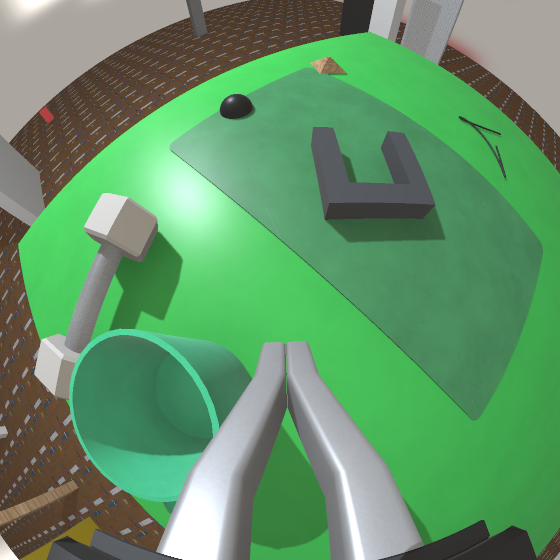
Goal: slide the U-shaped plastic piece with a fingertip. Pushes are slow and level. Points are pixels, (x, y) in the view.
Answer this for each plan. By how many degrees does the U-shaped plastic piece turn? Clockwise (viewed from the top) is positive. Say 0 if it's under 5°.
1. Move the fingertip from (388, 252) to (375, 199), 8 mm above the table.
0
